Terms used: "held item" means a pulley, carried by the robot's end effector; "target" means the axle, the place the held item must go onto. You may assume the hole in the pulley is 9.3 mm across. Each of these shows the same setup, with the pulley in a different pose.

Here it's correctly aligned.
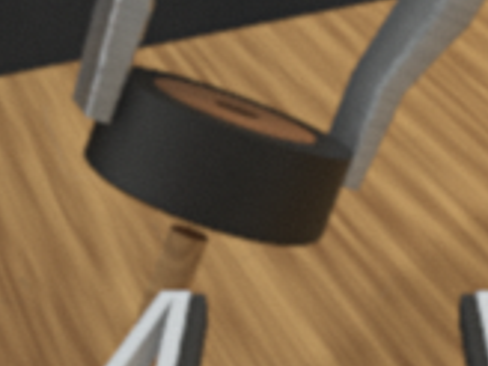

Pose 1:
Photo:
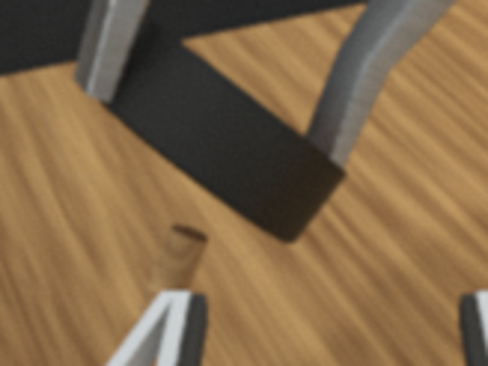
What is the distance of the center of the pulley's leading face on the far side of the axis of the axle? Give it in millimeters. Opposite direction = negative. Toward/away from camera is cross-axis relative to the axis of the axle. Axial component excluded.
2
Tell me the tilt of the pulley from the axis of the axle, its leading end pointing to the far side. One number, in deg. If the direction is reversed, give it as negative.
-8
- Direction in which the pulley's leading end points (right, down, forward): [-0.61, 0.79, -0.10]
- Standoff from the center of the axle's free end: 11 mm

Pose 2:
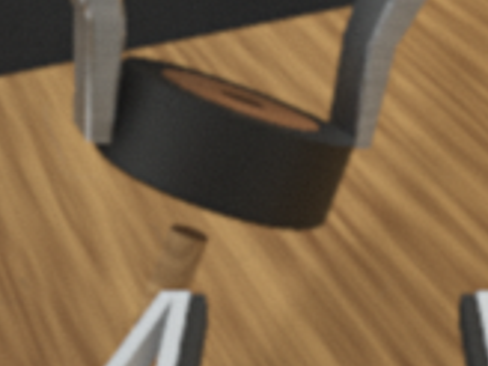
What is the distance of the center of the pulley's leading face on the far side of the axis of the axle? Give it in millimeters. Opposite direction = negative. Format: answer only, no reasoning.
6
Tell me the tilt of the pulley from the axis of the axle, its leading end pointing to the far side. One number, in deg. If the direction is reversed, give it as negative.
0
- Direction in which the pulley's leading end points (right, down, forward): [-0.35, 0.93, 0.07]
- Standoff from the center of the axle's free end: 9 mm

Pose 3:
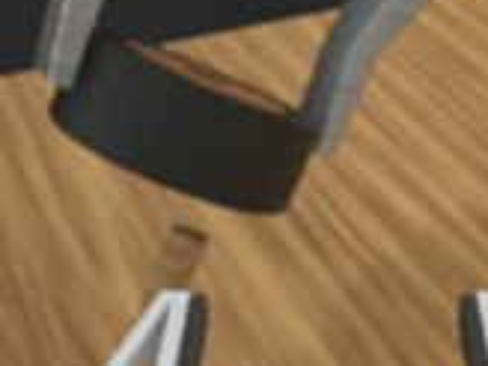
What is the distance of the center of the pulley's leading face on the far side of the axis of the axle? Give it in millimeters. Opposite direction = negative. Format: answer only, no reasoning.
-2
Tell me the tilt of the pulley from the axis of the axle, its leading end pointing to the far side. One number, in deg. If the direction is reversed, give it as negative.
-2
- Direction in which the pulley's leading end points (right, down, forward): [-0.41, 0.91, 0.03]
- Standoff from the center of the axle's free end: 12 mm

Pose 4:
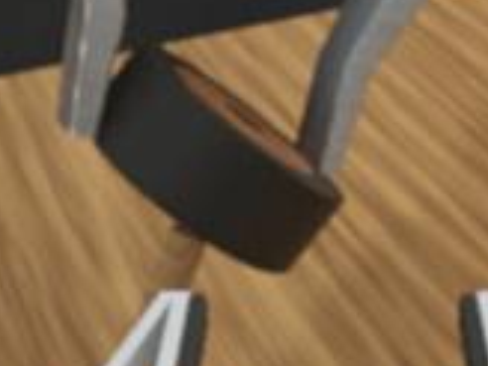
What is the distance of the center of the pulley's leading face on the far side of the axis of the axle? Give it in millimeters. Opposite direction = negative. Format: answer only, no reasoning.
-3
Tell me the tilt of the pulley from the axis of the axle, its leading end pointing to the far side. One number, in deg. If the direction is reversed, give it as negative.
-1
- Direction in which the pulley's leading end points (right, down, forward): [-0.62, 0.78, 0.02]
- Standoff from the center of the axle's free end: 8 mm

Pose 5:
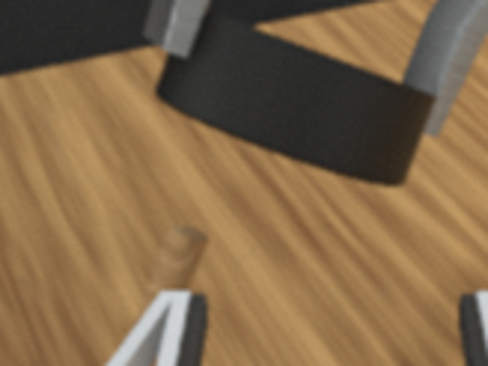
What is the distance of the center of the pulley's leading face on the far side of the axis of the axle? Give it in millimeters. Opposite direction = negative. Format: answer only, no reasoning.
-8
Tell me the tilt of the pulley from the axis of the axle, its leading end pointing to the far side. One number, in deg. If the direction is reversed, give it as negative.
-3
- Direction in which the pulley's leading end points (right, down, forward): [-0.35, 0.94, 0.01]
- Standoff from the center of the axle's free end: 23 mm

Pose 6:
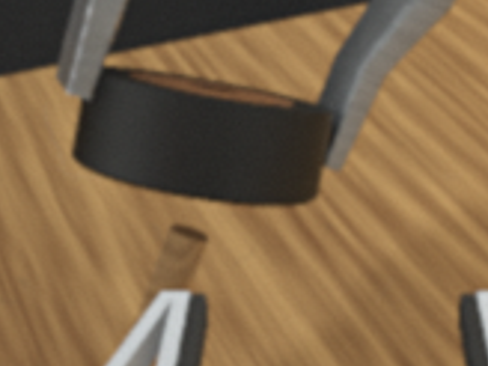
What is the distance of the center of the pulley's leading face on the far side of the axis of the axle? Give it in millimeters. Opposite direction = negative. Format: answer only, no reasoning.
4
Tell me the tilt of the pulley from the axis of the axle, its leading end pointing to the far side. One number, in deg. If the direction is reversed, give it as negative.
-3
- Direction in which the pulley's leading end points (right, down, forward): [-0.19, 0.98, 0.04]
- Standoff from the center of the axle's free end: 9 mm

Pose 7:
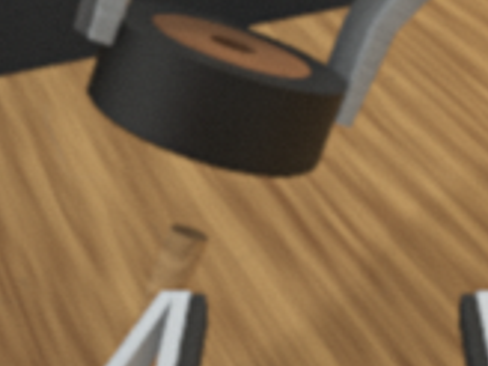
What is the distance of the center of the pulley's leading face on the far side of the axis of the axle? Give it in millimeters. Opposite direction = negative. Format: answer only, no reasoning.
9
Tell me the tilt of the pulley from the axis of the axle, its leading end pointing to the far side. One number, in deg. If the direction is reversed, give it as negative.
7
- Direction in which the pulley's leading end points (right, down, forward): [-0.34, 0.92, 0.19]
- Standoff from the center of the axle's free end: 18 mm
